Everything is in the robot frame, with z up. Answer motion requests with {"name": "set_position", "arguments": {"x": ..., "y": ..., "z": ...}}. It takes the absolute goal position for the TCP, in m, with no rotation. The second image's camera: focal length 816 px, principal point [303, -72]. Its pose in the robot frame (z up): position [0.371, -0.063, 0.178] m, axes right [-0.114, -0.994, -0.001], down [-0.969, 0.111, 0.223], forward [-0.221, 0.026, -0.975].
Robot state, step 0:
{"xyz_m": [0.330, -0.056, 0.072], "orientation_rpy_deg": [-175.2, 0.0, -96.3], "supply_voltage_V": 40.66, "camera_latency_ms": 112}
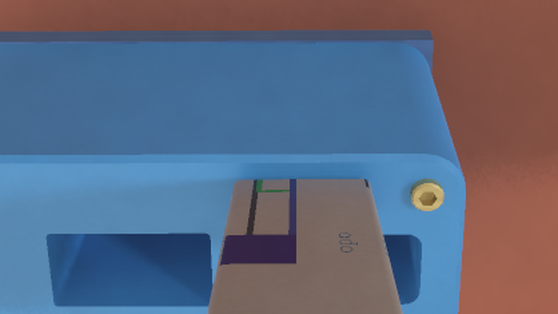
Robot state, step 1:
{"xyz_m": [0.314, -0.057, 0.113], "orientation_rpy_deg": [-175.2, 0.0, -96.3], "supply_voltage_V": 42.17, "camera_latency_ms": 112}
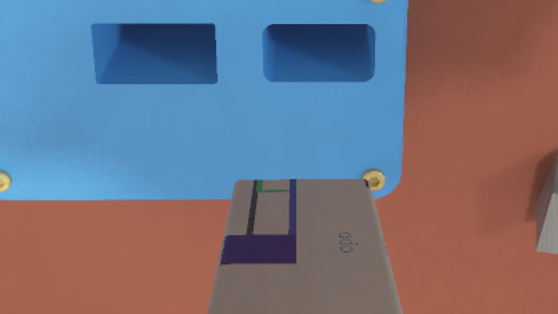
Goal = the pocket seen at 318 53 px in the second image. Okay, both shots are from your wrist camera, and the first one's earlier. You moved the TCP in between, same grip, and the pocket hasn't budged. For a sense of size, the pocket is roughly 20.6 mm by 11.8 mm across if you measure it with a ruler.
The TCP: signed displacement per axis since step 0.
[-0.016, -0.001, 0.041]
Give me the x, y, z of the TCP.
[0.314, -0.057, 0.113]
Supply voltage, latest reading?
42.17 V
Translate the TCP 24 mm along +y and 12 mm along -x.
{"name": "set_position", "arguments": {"x": 0.302, "y": -0.033, "z": 0.113}}
